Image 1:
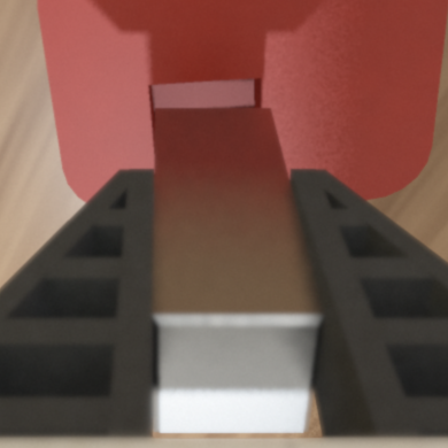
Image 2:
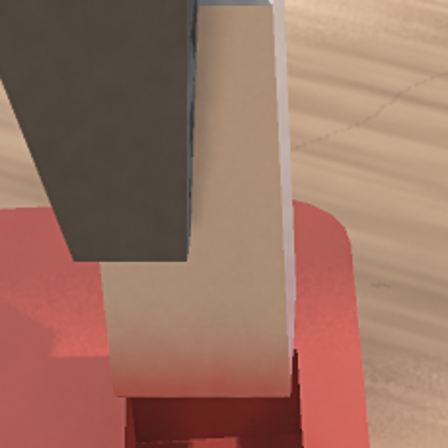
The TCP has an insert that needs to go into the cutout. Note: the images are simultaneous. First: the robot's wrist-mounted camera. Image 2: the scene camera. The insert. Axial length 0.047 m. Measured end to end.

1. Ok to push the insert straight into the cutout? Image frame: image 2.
Not yet. Twist the insert 4 degrees counterclockwise, as seen from its rear end. Then slide it straight in.
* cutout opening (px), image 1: [206, 130]
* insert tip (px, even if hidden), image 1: [210, 154]
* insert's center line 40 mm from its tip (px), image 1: [229, 333]
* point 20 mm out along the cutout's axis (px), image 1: [214, 196]
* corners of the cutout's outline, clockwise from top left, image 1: [148, 85], [261, 78], [261, 173], [156, 180]
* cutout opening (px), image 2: [213, 407]
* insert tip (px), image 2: [207, 347]
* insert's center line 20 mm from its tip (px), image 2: [196, 190]
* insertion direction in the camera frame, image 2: [-0.01, 0.75, 0.66]
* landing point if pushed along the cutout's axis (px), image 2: [212, 406]
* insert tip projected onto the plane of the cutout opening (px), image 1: [208, 130]
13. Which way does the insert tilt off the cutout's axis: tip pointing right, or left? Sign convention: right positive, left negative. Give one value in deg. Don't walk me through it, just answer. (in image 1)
0
